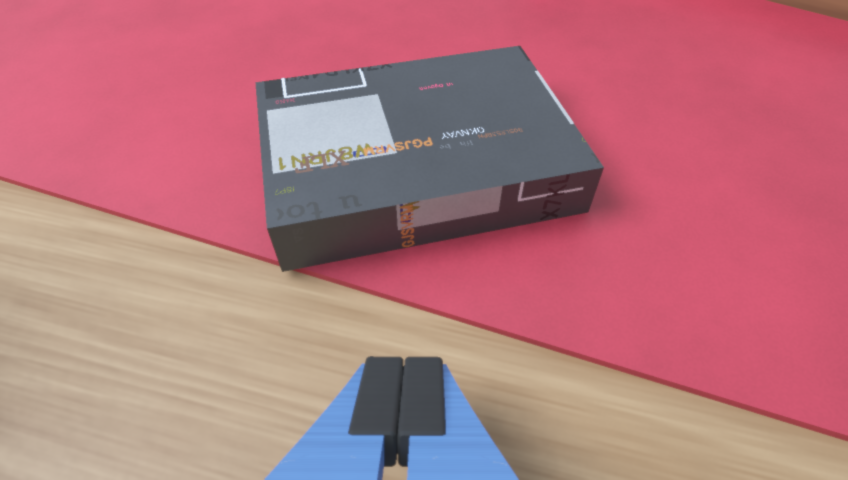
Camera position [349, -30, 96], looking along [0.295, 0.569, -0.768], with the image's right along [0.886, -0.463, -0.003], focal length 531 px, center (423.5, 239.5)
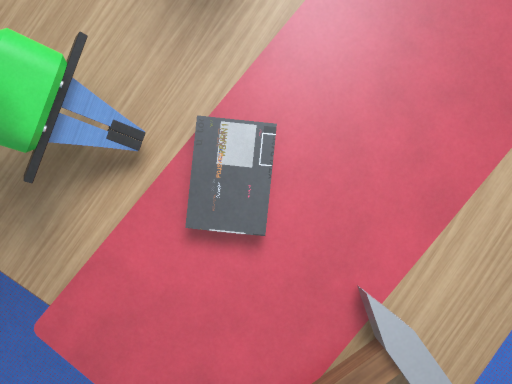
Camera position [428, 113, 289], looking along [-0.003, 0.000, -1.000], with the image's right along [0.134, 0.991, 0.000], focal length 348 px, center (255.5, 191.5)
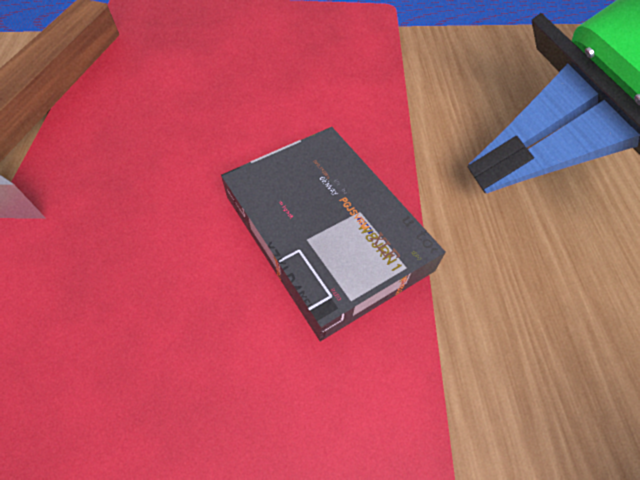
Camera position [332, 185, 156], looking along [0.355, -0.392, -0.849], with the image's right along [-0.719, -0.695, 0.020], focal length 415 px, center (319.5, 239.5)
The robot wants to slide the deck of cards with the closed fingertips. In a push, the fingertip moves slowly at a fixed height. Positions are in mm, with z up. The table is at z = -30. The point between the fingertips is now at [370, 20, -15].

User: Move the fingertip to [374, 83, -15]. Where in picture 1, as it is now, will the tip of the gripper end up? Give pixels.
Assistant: [319, 189]

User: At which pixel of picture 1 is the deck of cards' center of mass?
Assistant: [415, 144]

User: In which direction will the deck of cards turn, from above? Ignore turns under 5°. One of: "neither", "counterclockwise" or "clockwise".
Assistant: clockwise
